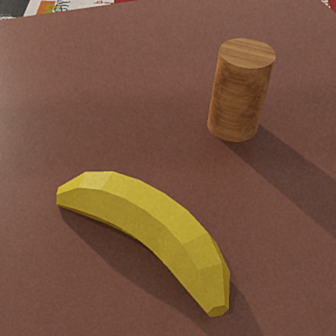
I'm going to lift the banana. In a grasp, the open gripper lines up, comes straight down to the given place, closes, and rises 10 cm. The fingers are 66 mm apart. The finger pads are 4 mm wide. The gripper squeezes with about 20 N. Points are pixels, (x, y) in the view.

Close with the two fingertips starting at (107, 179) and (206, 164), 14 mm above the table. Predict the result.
A finger hits the banana on the way in.
